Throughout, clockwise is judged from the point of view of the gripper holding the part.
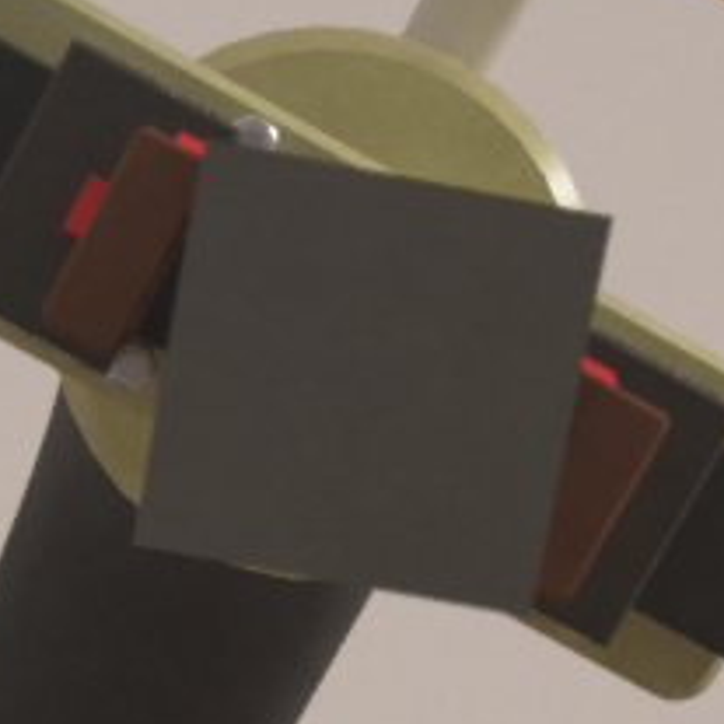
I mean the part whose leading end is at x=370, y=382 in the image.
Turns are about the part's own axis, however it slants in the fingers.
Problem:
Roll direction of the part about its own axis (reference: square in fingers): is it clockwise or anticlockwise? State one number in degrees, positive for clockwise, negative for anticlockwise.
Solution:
18

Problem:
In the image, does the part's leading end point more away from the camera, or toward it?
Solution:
toward
